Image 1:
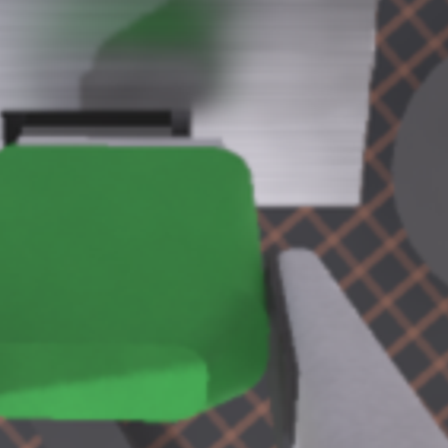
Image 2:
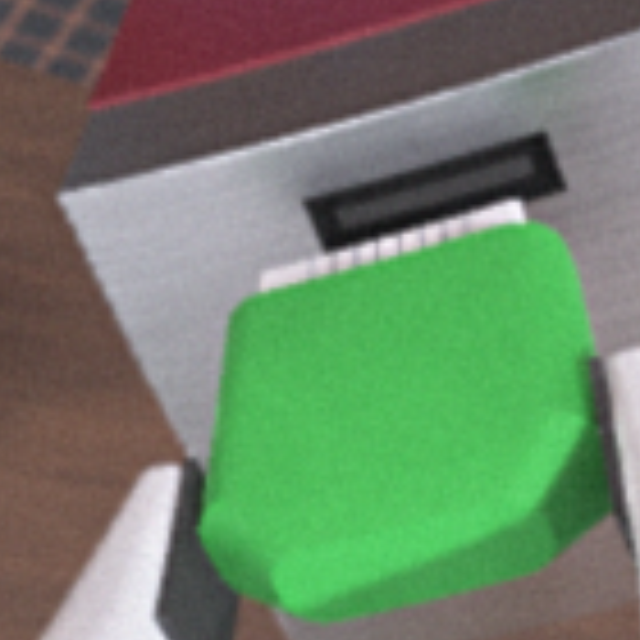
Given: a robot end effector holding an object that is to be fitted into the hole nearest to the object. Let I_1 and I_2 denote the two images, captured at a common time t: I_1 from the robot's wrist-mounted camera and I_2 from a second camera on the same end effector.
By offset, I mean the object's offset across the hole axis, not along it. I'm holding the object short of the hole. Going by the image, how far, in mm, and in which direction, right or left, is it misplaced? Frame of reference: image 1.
3.6 mm, right
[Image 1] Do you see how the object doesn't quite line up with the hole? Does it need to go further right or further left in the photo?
It needs to go further left.
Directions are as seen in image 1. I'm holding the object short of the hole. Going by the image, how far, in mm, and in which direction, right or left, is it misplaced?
3.6 mm, right
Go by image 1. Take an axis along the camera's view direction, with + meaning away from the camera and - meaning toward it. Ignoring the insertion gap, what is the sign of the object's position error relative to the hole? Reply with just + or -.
-
